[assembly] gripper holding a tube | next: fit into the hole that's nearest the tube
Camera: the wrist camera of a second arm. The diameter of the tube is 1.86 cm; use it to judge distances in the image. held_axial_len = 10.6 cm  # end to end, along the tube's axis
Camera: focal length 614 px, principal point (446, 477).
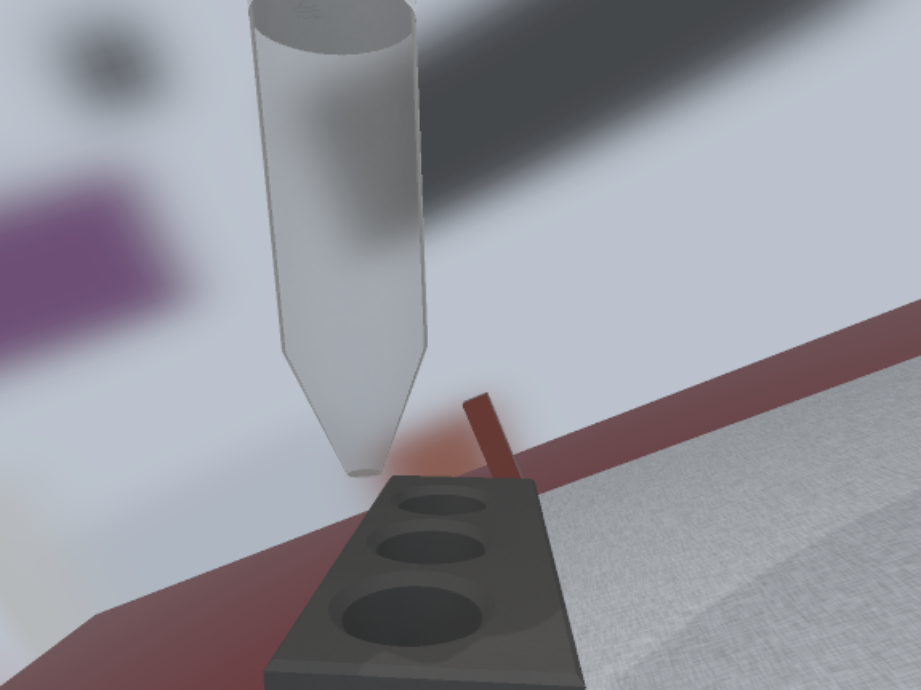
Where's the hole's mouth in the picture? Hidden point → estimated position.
(412, 603)
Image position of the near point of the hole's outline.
(415, 638)
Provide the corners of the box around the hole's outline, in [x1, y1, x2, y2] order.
[342, 575, 482, 638]
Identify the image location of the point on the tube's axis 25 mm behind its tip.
(351, 280)
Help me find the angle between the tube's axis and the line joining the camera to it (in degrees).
75.8
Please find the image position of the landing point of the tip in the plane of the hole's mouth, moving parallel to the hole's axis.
(368, 611)
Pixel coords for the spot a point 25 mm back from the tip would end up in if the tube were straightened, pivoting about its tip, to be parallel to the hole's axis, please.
(359, 280)
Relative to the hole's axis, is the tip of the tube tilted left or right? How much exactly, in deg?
2.1° right
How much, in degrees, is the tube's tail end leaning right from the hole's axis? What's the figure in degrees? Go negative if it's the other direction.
-2.1
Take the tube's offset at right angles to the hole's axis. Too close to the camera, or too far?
Too close.
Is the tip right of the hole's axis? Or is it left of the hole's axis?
left
